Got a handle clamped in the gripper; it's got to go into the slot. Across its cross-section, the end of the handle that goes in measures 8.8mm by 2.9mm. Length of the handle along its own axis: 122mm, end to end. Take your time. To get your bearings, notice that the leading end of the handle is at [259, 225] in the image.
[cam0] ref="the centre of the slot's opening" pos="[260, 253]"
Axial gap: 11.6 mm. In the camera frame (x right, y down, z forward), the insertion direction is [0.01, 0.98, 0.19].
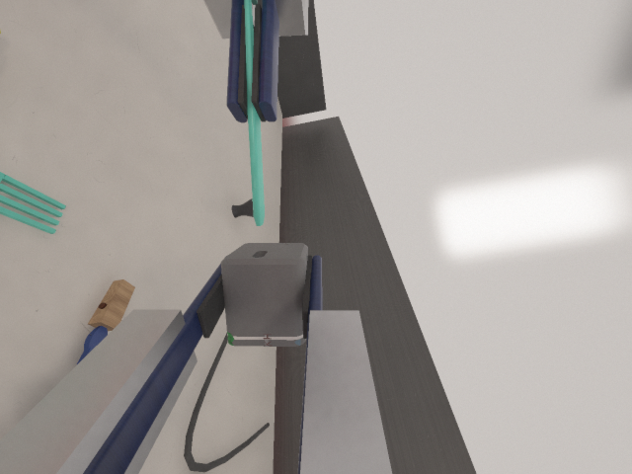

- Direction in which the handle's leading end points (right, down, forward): [0.01, 0.98, 0.19]
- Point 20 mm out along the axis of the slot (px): [257, 205]
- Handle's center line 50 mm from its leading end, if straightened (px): [252, 92]
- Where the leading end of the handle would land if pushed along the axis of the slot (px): [261, 252]

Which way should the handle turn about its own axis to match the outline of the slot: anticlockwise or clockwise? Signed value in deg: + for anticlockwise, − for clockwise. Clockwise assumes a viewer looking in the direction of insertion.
+2

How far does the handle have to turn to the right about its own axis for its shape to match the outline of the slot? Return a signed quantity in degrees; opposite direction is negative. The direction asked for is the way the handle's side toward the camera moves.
+2

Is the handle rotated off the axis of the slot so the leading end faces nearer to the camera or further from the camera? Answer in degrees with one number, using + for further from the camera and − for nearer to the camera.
0
